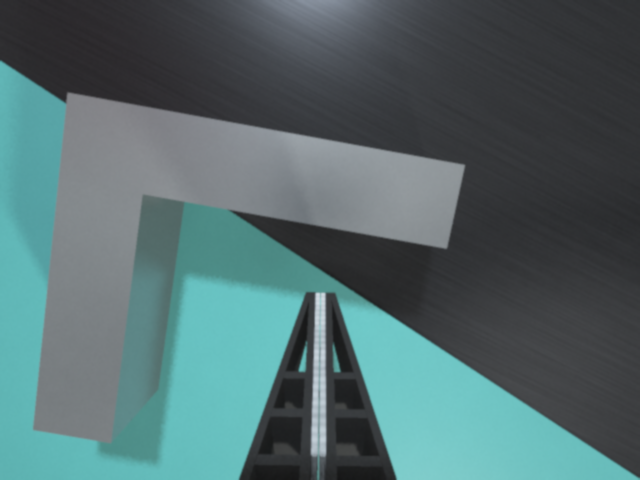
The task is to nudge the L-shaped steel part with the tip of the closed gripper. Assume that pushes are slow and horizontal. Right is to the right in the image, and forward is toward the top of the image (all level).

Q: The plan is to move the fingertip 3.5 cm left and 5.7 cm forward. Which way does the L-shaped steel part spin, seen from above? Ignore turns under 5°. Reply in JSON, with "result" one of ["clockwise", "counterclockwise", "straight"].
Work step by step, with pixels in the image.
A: The push goes from (320, 307) to (176, 82).
In the image, it goes mostly up.
The center of mass is at (205, 228).
The push's line passes right of the center of mass.
Pushing up, right of the center of mass, turns it counterclockwise.
Answer: {"result": "counterclockwise"}

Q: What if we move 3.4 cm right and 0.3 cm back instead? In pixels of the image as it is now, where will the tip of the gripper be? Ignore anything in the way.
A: (448, 320)

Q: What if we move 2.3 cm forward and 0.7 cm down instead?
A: (320, 217)
